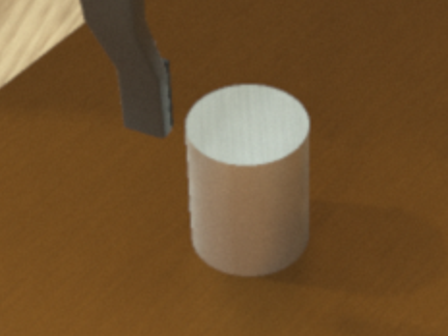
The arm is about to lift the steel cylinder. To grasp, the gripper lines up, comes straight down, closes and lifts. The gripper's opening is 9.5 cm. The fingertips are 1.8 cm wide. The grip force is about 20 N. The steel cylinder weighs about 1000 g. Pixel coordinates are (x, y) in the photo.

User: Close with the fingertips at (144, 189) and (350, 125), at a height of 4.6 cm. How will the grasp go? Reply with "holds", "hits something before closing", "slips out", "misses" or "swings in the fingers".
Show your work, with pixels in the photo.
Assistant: Way in: clear.
The fingers overlap it by 1.8 cm from their tips.
Width at the pads: 5.0 cm
Once gripped, the pads press on it head-on.
Weight: about 1000 g
Center of mass: (248, 180), 0.0 cm horizontally from the middle of where it's gripped
The pads can hold that.
Answer: holds
